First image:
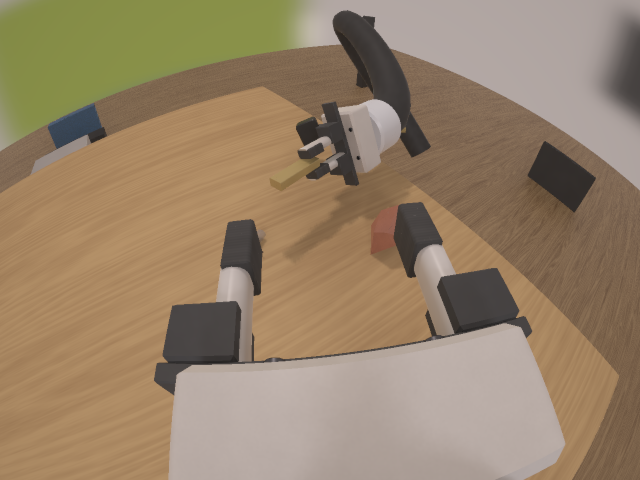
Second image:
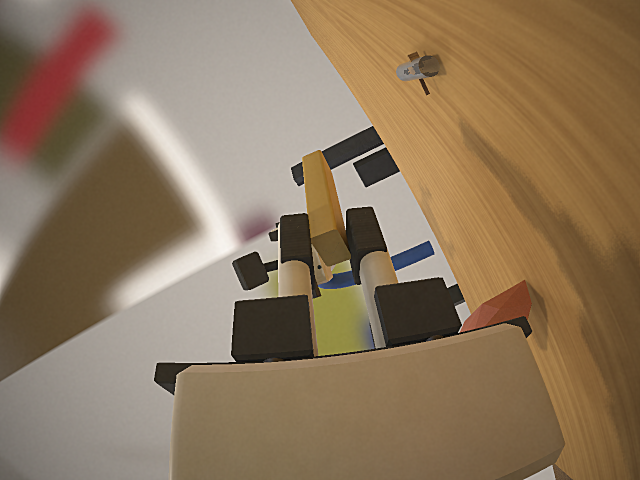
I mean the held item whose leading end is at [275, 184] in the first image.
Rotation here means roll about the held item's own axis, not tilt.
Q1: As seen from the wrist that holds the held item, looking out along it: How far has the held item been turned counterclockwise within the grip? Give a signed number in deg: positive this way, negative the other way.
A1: 20
